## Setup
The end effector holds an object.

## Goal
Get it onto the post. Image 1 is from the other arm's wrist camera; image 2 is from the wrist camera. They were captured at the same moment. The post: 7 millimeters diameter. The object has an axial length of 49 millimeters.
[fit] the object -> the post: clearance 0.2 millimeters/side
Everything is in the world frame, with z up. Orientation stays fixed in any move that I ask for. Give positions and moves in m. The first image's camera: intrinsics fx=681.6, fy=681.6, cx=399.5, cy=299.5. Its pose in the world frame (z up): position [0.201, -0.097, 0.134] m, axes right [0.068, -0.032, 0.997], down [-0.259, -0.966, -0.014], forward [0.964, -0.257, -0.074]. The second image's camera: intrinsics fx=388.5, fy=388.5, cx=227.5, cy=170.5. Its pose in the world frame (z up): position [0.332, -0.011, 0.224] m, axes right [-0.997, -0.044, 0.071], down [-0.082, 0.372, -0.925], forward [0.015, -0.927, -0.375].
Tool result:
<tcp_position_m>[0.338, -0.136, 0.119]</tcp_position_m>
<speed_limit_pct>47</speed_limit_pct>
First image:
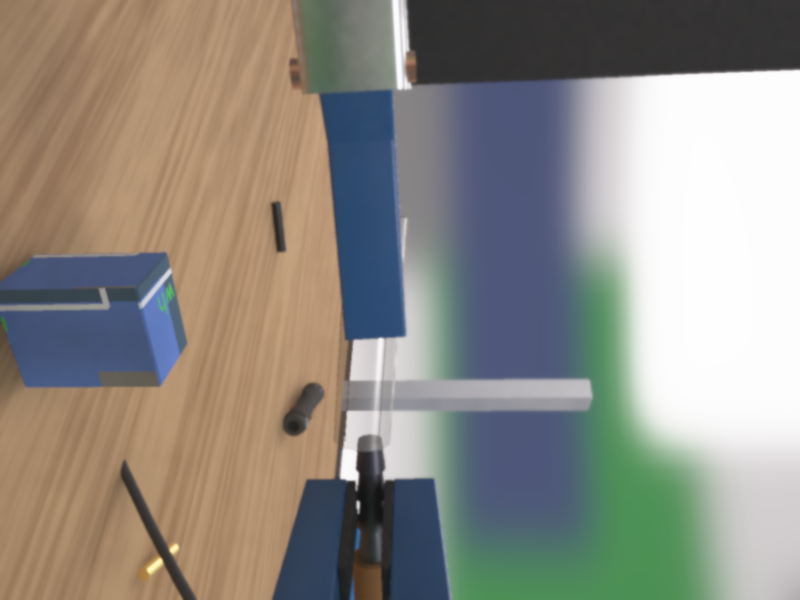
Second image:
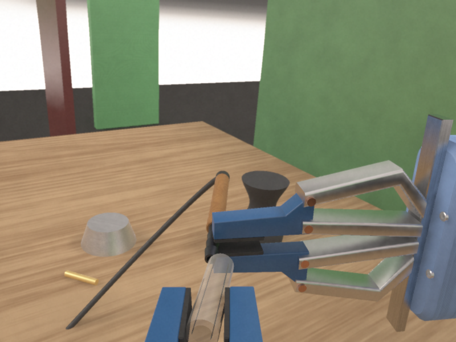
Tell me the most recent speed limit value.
47%
